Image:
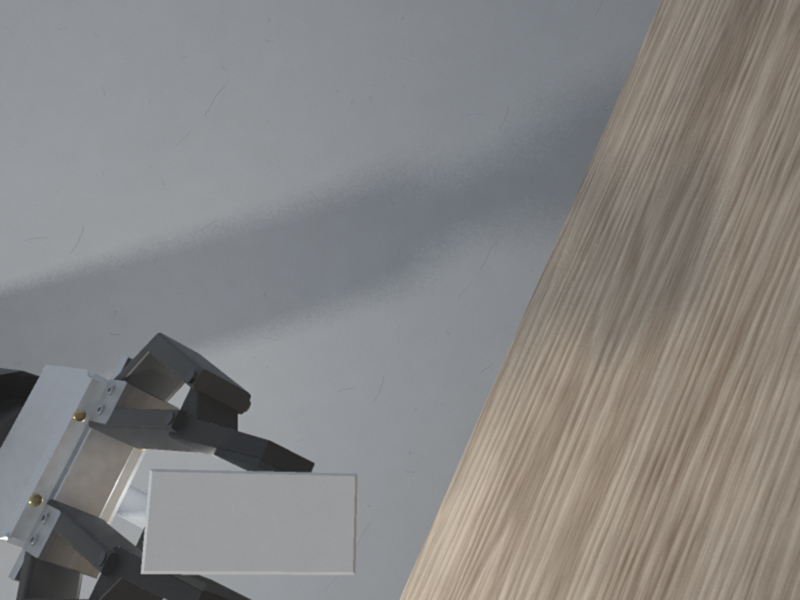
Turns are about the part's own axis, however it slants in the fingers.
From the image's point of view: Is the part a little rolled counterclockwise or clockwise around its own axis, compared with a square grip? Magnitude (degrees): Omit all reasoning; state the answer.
Counterclockwise, 21.1°
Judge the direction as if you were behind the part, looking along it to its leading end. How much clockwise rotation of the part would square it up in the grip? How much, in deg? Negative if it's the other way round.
-21.1
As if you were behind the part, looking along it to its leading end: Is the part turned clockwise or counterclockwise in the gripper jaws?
Clockwise
